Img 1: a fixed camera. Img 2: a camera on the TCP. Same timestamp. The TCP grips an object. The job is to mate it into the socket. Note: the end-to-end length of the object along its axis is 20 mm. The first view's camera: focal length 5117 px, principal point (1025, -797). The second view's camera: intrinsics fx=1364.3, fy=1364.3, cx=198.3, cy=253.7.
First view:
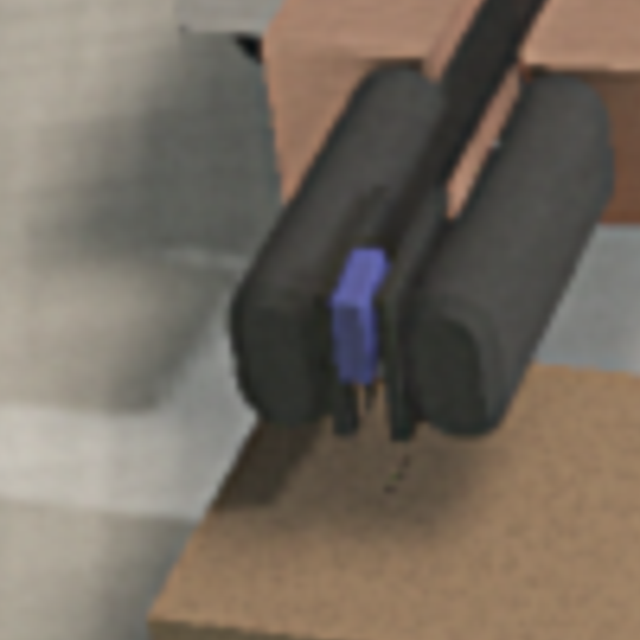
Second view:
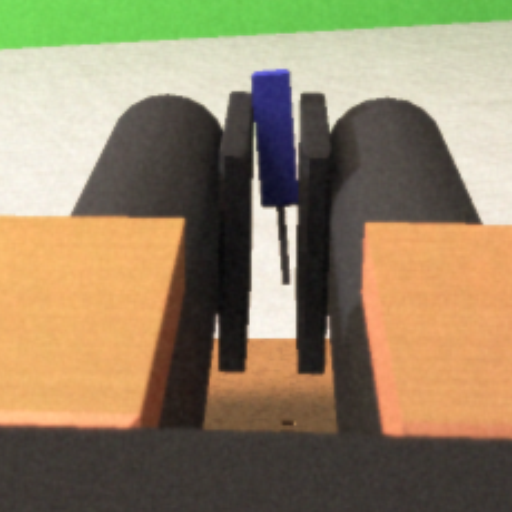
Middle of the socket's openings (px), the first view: (395, 474)
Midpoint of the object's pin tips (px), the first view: (371, 402)
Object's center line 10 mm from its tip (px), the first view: (364, 339)
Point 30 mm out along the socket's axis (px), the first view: (368, 262)
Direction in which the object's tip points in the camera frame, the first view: [0.01, 0.84, 0.55]
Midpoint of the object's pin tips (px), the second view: (286, 279)
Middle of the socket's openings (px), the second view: (287, 432)
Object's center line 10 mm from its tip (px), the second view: (278, 175)
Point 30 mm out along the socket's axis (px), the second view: (285, 121)
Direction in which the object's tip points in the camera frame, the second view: [0.08, 0.99, 0.15]
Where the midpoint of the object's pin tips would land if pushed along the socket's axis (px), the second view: (287, 415)
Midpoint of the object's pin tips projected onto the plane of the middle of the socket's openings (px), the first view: (384, 500)
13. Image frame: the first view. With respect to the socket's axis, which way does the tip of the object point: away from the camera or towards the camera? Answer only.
Away
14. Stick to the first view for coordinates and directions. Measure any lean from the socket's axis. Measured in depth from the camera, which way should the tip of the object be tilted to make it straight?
Toward the camera
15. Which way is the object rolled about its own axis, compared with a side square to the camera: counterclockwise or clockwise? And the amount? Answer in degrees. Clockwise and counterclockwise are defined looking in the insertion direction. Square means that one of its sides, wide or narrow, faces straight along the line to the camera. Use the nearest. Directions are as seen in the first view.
Hard to tell from this view: probably between 48° clockwise and 3° clockwise. I'd look again from closer, or from another side.
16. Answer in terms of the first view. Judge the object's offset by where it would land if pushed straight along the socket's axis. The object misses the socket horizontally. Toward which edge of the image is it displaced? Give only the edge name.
left
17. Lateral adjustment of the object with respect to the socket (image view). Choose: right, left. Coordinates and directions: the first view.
Right
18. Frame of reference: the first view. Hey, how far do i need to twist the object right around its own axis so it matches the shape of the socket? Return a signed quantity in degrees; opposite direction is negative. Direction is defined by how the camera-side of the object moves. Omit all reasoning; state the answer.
-2
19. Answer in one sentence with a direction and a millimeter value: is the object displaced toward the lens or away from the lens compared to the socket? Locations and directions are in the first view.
It is displaced 4.1 mm toward the lens.
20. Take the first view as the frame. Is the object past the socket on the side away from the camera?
No
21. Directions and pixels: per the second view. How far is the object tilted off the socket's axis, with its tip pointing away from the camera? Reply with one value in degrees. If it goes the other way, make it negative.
-7
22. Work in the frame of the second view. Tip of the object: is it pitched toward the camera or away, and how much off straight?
Toward, 7°
